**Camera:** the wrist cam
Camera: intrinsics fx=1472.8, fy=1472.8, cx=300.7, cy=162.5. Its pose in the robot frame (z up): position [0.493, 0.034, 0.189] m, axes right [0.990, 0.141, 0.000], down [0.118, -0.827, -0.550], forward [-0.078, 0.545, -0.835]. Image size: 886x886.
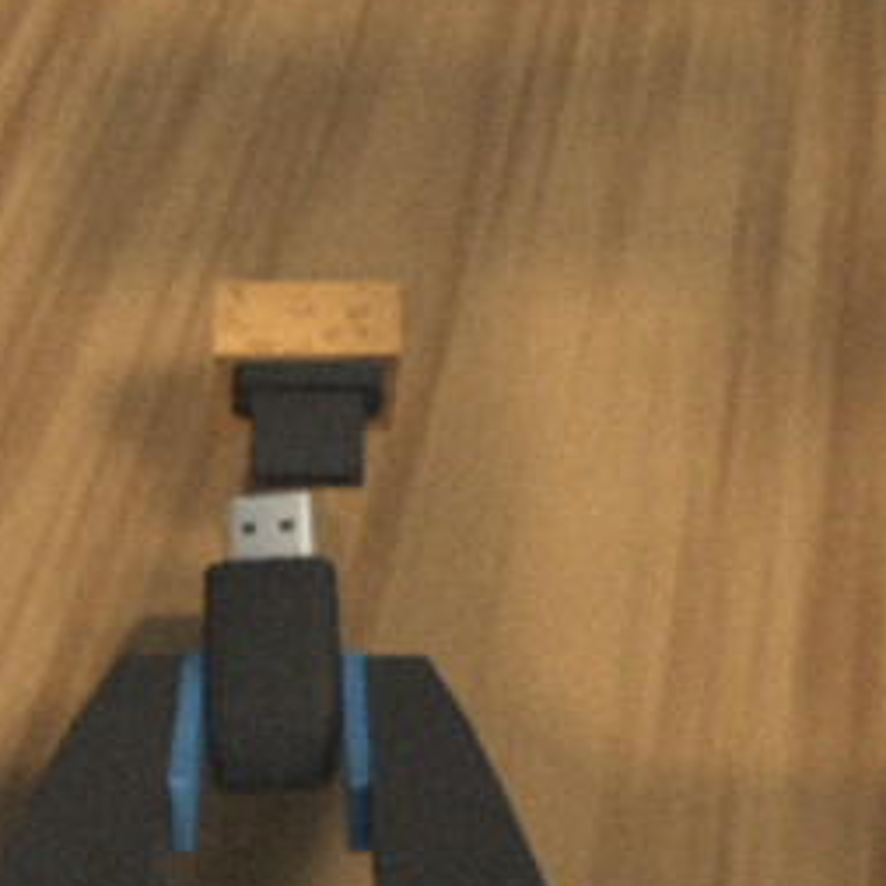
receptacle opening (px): (307, 479)
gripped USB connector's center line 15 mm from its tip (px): (271, 657)
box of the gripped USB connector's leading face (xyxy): [225, 491, 312, 505]
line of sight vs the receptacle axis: 69 degrees
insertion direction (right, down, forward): [0.00, -0.83, 0.55]
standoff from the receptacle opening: 2.3 mm
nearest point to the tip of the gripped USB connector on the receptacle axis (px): (307, 502)
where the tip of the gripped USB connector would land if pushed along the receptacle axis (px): (269, 475)

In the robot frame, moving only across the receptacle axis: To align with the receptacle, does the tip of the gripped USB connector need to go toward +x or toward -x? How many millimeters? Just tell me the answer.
+x, 3.6 mm

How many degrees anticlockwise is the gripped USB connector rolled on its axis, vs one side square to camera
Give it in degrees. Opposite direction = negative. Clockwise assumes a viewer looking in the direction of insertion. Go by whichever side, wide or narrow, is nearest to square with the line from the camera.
6

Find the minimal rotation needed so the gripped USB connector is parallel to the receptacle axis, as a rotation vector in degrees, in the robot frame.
[2, 0, -2]

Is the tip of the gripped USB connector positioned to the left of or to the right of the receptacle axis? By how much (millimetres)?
left, 3.6 mm

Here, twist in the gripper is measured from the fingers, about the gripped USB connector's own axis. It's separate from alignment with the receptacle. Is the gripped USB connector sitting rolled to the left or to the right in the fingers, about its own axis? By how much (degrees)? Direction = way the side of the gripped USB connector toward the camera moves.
left, 5 degrees

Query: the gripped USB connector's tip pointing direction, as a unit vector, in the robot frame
[-0.17, 0.98, -0.04]

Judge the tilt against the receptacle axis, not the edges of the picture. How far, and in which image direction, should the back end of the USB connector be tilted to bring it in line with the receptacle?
2° to the left

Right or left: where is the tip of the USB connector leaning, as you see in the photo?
left

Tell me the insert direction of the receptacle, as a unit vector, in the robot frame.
[-0.14, 0.99, 0.00]

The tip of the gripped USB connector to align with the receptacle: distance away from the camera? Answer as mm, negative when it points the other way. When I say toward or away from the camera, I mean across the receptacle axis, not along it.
1.0
